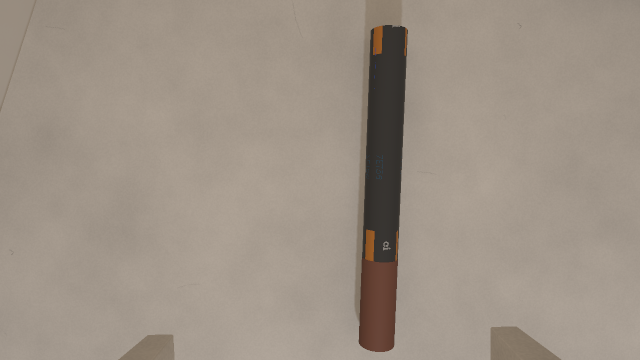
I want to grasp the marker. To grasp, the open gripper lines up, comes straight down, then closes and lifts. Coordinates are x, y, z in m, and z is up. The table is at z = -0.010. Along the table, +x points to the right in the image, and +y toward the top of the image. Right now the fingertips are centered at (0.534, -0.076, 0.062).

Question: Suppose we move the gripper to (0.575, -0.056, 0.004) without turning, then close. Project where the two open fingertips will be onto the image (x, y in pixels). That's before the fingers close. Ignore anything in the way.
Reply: (318, 247) and (528, 241)

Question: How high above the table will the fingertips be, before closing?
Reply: 0.014 m

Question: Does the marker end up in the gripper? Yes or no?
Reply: No

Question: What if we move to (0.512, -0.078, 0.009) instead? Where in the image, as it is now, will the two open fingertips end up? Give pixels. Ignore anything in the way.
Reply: (172, 298) and (384, 293)

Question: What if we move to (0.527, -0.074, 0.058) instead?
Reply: (156, 350) and (462, 343)

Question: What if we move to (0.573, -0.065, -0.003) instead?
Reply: (314, 262) and (514, 257)

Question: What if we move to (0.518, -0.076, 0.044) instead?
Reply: (150, 332) and (419, 326)

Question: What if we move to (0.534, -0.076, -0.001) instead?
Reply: (229, 287) and (430, 281)
